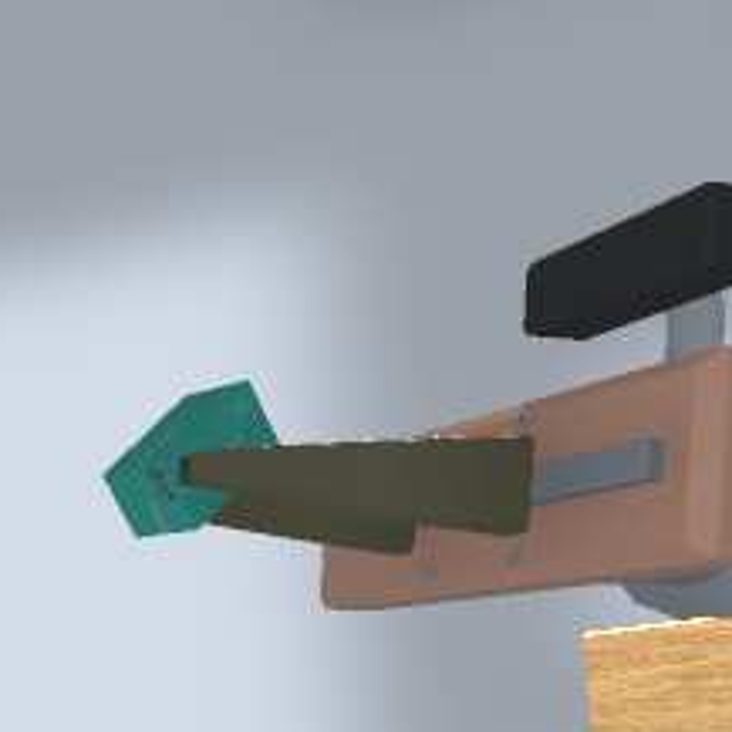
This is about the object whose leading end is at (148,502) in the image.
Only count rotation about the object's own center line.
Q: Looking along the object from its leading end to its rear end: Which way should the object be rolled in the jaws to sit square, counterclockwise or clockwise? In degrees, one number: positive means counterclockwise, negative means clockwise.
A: 11.6
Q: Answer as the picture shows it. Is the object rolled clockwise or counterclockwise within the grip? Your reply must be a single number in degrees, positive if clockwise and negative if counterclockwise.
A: 11.6
